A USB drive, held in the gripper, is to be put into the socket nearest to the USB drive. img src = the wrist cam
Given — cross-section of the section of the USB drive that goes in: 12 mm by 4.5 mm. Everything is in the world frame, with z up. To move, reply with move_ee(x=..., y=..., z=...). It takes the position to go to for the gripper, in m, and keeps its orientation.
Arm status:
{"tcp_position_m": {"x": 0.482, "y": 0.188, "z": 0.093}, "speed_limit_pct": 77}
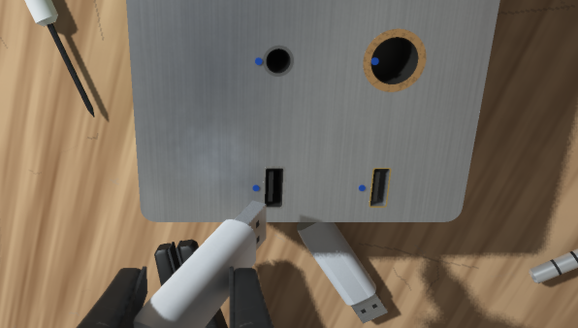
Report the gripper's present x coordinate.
0.482
